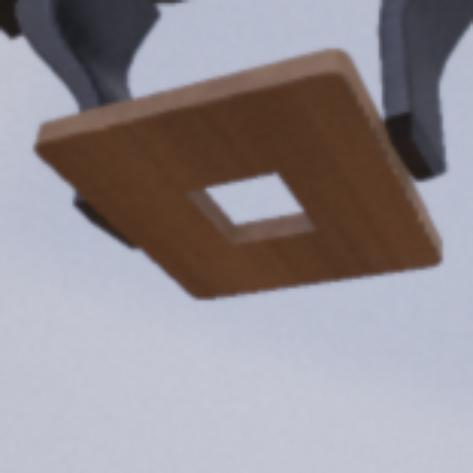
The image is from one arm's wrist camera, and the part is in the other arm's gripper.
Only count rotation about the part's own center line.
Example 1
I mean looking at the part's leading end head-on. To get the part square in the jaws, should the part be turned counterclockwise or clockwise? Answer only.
counterclockwise

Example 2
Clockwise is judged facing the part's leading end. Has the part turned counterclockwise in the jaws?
no
